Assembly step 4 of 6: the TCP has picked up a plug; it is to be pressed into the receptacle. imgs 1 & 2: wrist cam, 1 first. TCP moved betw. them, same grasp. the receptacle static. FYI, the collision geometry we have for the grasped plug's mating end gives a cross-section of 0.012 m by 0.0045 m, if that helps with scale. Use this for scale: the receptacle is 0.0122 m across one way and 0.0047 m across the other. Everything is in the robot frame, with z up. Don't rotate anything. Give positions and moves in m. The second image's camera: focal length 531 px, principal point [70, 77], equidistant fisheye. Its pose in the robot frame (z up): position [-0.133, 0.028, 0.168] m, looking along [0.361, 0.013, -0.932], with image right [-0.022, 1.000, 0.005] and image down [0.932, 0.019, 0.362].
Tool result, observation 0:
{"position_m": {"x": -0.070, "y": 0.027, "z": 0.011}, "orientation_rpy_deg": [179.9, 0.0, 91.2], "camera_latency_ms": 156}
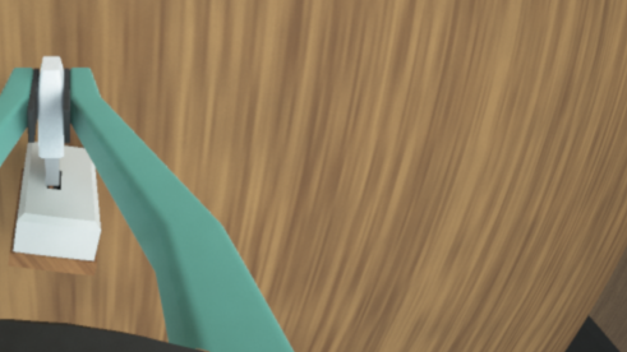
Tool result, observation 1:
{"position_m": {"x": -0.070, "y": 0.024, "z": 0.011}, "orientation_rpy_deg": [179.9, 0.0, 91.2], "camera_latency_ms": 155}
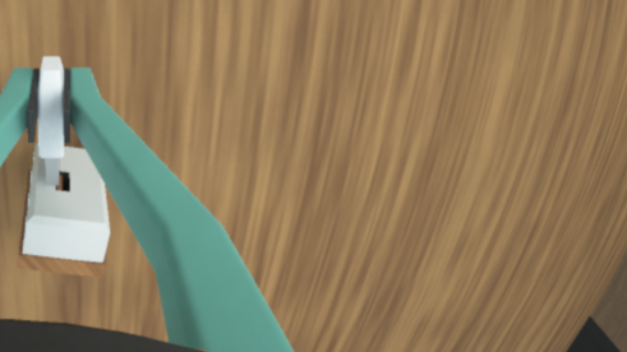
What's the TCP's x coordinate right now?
-0.070 m

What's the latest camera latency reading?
155 ms

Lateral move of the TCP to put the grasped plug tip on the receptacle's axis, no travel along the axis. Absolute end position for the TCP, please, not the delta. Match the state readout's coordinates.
{"x": -0.070, "y": 0.027, "z": 0.012}
